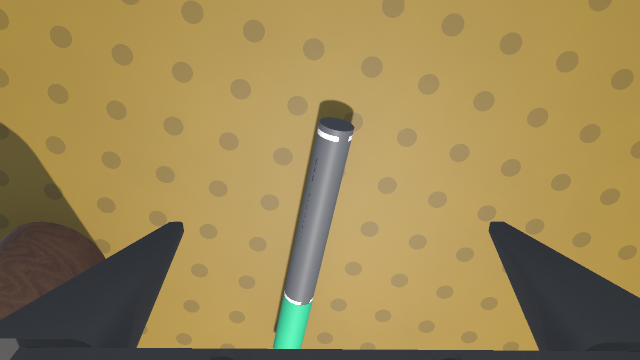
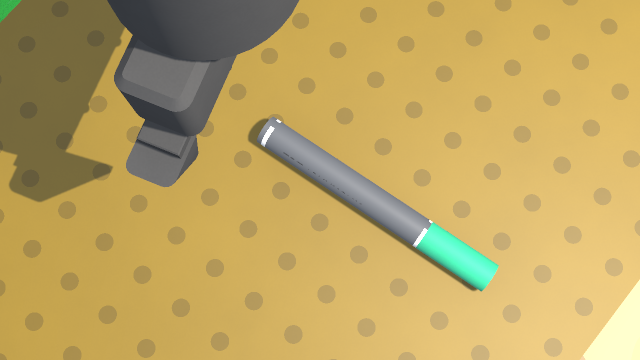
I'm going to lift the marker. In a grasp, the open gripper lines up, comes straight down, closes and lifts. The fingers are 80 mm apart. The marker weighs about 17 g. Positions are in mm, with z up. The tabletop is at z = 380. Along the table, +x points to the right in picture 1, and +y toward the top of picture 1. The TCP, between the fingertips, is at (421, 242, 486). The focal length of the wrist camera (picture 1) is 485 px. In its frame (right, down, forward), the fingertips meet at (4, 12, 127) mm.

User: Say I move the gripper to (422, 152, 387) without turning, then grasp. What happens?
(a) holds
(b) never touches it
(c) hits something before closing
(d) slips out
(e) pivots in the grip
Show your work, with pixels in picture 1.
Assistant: Open fingertips: (258, 269) and (410, 269)
Their height above the table: 7 mm
Way in: clear.
The fingers overlap it by 9 mm from their tips.
Width at the pads: 15 mm
Once gripped, the pads press on it head-on.
Weight: about 17 g
Center of mass: (308, 250), 13 mm horizontally from the middle of where it's gripped
The pads can hold that.
Answer: a

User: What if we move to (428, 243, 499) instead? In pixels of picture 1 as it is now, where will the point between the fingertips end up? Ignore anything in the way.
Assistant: (365, 253)

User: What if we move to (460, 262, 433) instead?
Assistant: (452, 92)

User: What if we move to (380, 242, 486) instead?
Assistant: (180, 225)

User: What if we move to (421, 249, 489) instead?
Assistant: (335, 209)

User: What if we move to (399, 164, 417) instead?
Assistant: (285, 289)

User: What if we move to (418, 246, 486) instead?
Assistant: (325, 213)

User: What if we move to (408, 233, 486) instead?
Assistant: (285, 254)
